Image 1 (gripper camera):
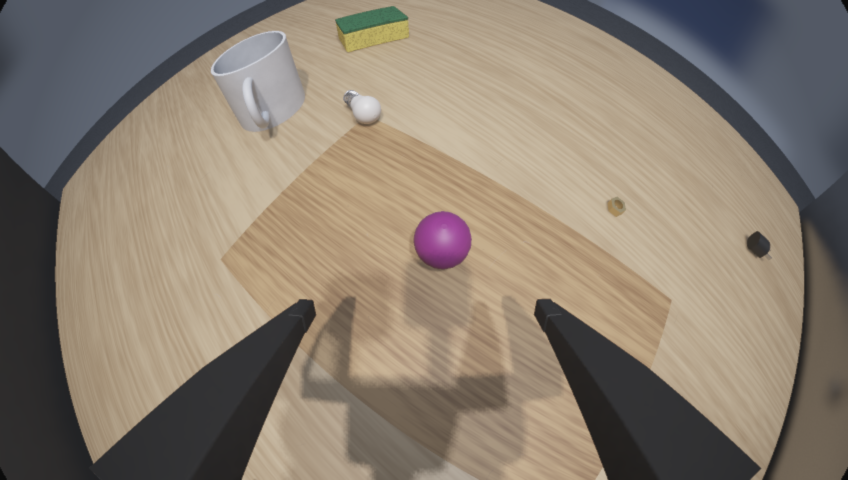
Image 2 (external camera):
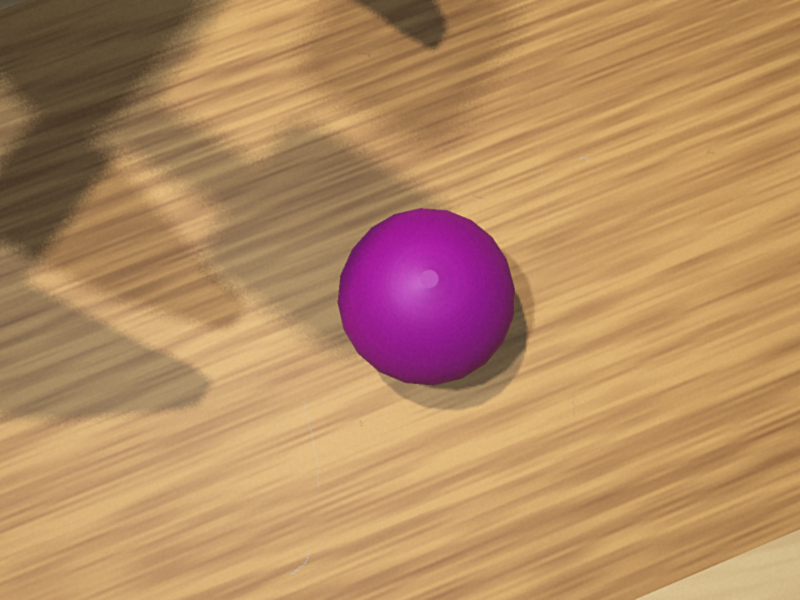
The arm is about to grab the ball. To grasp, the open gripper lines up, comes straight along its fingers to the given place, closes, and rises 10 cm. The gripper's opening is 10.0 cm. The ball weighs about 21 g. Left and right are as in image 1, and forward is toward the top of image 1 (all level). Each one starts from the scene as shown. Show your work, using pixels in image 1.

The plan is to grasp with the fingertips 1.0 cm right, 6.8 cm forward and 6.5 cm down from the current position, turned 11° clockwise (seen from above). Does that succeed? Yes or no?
Open fingertips: [372, 226] and [505, 249]
Their height above the table: 1.5 cm
Way in: clear.
The fingers overlap it by 2.7 cm from their tips.
Width at the pads: 4.0 cm
Once gripped, the pads press on it head-on.
Weight: about 21 g
Center of mass: [442, 240]
The pads can hold that.
Answer: Yes

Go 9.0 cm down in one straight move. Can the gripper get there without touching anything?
Path of the gripper's tip: [424, 310] to [425, 336]
Height above the table: 8.1 cm to -0.9 cm
After 7.8 cm, a finger hits the table at [345, 337].
Answer: No.

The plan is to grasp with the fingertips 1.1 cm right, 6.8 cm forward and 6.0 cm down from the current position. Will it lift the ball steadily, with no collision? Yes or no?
Open fingertips: [370, 233] and [509, 233]
Their height above the table: 2.0 cm
Way in: clear.
The fingers overlap it by 2.4 cm from their tips.
Width at the pads: 4.0 cm
Once gripped, the pads press on it head-on.
Weight: about 21 g
Center of mass: [442, 240]
The pads can hold that.
Answer: Yes

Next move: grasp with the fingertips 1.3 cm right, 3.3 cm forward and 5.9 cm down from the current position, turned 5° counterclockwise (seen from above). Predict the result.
Open fingertips: [369, 286] and [517, 274]
Their height above the table: 2.2 cm
Way in: clear.
Between the pads: nothing. They close 1.2 cm short of it.
Answer: The fingers miss it, and close on air.

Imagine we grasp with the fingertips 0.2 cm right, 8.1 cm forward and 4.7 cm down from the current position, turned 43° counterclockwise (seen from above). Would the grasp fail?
Open fingertips: [371, 255] and [475, 171]
Their height above the table: 3.3 cm
Way in: clear.
The fingers overlap it by 0.8 cm from their tips.
They meet a corner or a slope.
That's too steep for friction to hold.
Answer: Yes
